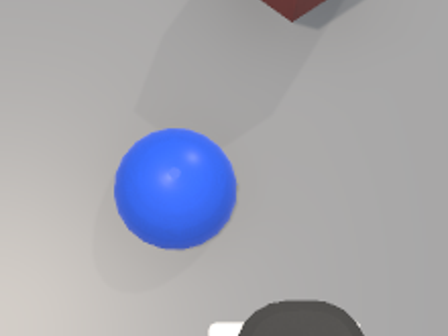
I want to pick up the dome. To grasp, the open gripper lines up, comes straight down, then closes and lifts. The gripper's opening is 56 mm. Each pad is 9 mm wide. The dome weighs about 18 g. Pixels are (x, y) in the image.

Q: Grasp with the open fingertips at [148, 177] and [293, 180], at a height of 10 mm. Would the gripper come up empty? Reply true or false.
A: true
